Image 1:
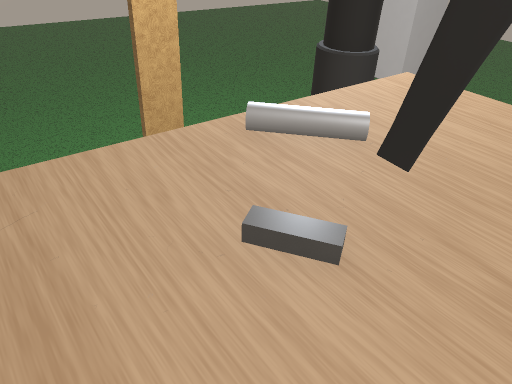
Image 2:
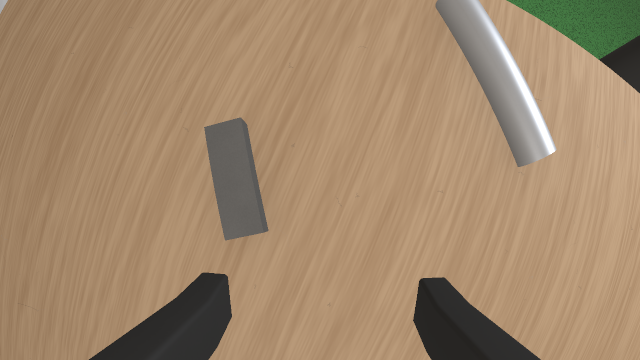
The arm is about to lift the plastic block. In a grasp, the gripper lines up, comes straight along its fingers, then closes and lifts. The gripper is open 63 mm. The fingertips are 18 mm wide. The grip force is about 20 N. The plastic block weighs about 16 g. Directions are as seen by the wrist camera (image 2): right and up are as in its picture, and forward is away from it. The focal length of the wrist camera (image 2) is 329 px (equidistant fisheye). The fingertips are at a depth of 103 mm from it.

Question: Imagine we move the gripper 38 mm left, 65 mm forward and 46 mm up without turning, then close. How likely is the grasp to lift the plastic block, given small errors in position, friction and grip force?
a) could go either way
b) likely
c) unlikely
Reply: b

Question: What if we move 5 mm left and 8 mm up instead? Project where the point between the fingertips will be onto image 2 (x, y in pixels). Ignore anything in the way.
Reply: (308, 278)

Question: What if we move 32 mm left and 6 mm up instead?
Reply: (226, 282)

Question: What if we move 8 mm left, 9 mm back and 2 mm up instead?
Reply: (298, 305)

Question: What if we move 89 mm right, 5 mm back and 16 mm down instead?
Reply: (549, 323)

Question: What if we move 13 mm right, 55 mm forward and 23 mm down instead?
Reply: (347, 305)

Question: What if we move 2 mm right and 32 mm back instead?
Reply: (333, 349)

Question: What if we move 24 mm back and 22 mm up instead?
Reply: (324, 254)
